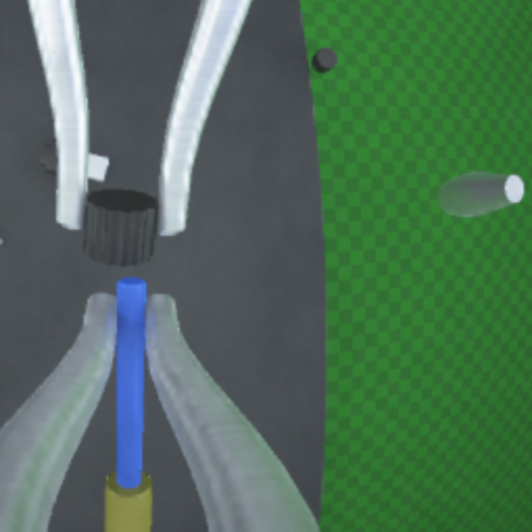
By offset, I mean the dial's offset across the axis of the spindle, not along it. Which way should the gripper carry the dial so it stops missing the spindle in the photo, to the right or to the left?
It should carry it to the right.
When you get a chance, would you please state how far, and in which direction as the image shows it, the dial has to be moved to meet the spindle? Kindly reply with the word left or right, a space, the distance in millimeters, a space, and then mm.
right 3 mm
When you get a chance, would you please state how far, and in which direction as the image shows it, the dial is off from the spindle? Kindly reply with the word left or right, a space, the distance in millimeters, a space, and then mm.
left 3 mm
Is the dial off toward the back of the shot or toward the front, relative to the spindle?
Toward the back
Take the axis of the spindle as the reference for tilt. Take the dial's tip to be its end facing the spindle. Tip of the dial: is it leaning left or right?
Left.
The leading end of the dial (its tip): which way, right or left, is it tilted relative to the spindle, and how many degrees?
Left, 4°
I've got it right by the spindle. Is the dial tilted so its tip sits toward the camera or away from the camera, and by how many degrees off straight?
Tip away from the camera, 8°
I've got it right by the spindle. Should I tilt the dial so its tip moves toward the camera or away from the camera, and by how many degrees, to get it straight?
Tip toward the camera, 8°
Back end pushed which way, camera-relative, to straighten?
Away from the camera.
